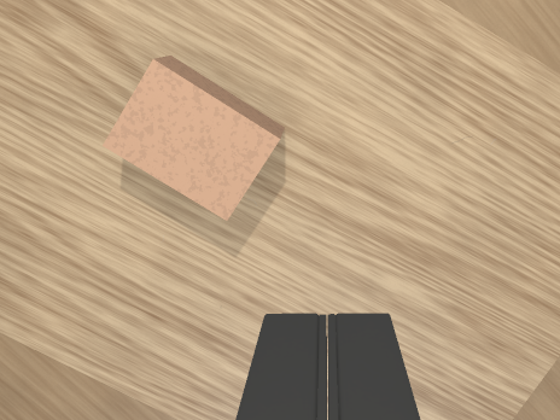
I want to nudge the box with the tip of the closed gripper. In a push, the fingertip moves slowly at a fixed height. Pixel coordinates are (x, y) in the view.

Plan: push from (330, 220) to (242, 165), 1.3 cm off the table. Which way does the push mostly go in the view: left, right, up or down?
left

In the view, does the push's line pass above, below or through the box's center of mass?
Through it

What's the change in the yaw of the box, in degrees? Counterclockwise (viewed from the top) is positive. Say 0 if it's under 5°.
0
